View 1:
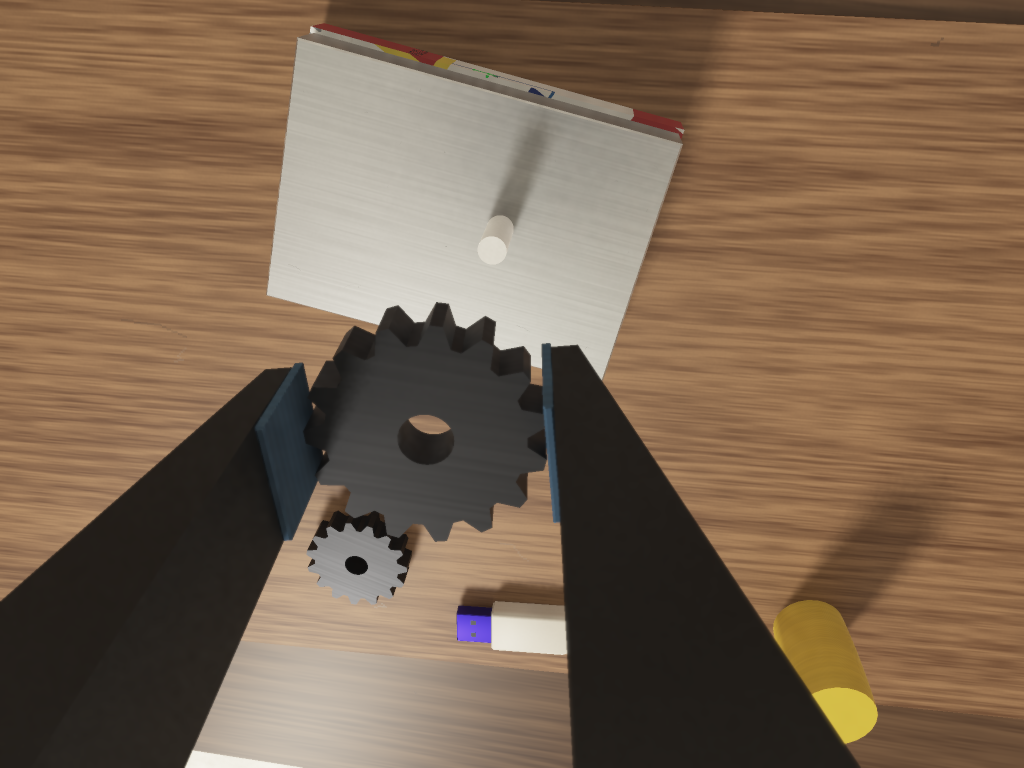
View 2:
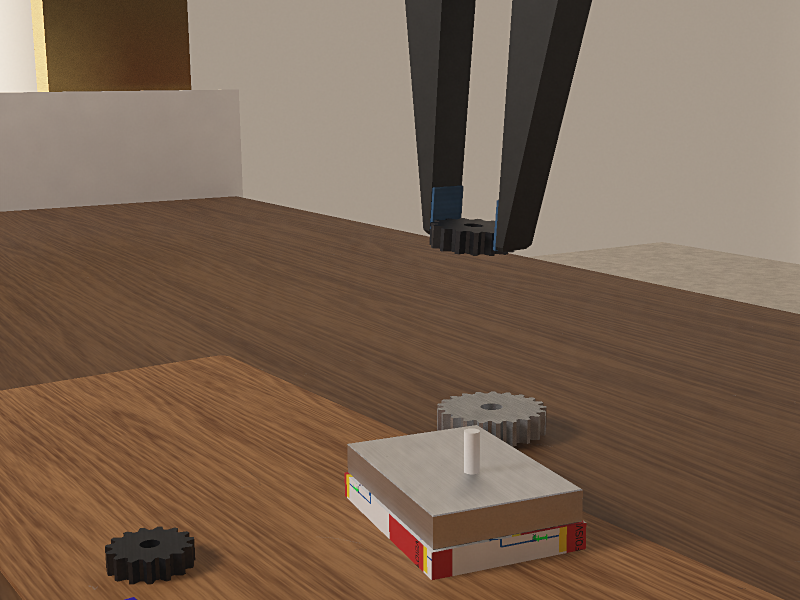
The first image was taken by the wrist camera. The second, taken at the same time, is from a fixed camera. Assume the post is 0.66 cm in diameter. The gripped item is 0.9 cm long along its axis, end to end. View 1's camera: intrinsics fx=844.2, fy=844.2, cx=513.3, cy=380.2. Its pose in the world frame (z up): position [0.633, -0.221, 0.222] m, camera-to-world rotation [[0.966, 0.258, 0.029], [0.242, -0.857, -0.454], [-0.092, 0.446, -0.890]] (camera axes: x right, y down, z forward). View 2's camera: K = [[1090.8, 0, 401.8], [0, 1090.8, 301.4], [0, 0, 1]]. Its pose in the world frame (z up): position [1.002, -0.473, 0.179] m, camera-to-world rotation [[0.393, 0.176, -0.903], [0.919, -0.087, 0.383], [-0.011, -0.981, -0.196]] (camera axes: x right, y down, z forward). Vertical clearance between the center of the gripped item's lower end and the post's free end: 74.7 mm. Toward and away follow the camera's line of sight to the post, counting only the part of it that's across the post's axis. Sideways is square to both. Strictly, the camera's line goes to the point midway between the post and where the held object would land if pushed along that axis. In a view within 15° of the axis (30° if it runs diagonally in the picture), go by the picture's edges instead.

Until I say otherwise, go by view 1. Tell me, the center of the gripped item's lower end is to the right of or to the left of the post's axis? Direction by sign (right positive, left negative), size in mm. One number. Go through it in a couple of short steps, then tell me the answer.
Leading end at [432, 410], post at [492, 250]
Gap along the axis ≈ 74.7 mm
Pushed straight on, it lands at [492, 251]
Its miss has a component of 0.2 px right
Scale that way ≈ 4.49 px/mm
Offset = 0.2 / 4.49 = 0.0 mm
Answer: 0.0
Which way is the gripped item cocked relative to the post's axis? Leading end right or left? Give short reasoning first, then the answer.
Leading end at [432, 410]
10 mm back along its center line: [424, 444]
If it were straight, that would be at [419, 446]
The difference has a component of 4.4 px right
At about 7.49 px/mm, that's 4.4 / 7.49 = 0.6 mm
Its rear end leans asin(0.6 / 10) = 3° that way, so its leading end points left
Answer: Left
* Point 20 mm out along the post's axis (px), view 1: [480, 281]
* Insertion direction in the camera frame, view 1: [0.09, -0.45, 0.89]
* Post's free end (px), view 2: [471, 430]
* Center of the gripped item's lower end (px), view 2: [471, 247]
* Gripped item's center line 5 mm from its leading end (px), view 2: [472, 234]
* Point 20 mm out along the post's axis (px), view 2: [471, 383]
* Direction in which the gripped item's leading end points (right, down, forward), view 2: [-0.05, 0.97, 0.24]
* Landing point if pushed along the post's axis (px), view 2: [471, 431]
